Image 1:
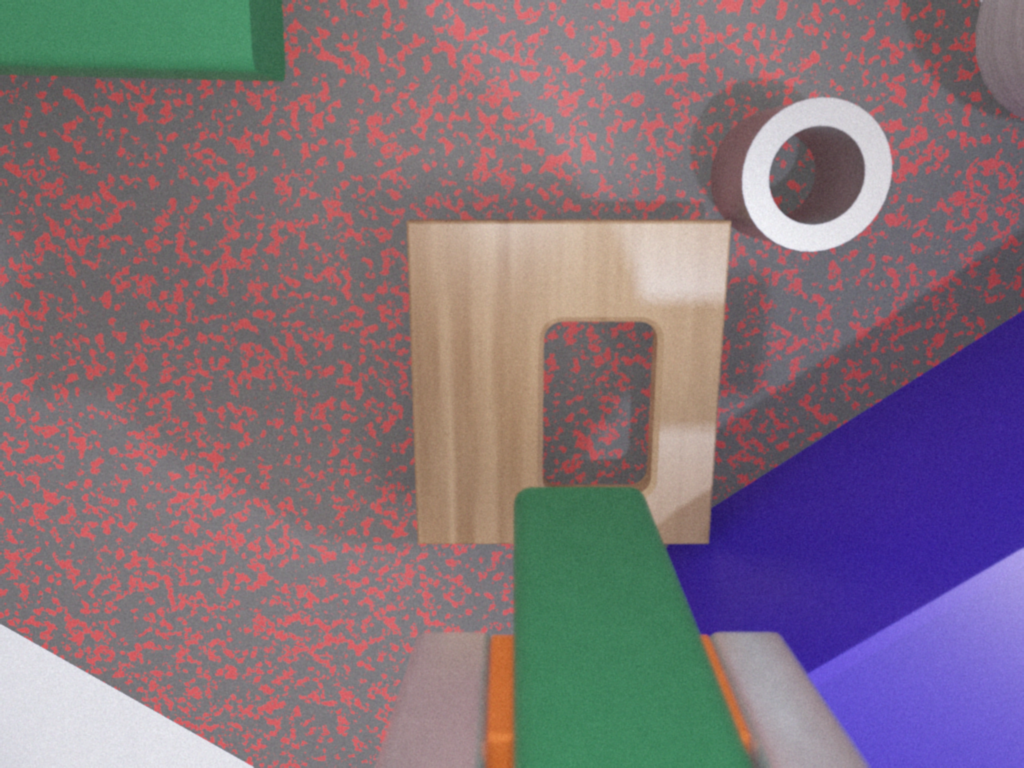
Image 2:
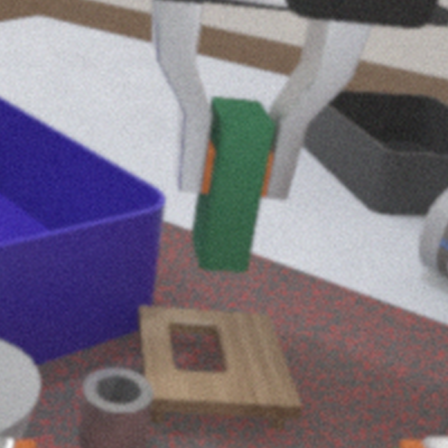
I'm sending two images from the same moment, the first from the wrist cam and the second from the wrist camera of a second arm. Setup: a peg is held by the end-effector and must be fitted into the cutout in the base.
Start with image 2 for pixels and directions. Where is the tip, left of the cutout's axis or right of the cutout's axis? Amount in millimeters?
2 mm right
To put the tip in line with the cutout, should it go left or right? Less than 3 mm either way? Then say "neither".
neither
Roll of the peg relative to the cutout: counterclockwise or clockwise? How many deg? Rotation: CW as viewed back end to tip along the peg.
0°
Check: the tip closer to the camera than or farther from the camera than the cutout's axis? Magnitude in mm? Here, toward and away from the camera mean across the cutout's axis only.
18 mm farther
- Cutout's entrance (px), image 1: (599, 412)
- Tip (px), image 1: (578, 586)
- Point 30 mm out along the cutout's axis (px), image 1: (620, 472)
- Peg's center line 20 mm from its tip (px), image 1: (590, 667)
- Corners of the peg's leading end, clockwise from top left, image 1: (513, 486), (647, 486), (638, 679), (513, 679)
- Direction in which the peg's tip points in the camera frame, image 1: [0.00, -0.26, 0.97]
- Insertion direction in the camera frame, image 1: [0.00, -0.26, 0.97]
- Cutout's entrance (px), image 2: (197, 344)
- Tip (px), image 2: (218, 251)
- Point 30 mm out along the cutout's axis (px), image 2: (208, 277)
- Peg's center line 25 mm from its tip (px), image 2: (228, 193)
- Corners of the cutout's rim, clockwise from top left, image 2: (168, 320), (217, 323), (229, 372), (174, 368)
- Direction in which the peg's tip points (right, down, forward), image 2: [-0.10, 0.91, 0.40]
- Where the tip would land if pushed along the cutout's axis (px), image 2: (206, 321)
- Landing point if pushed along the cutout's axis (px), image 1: (564, 500)
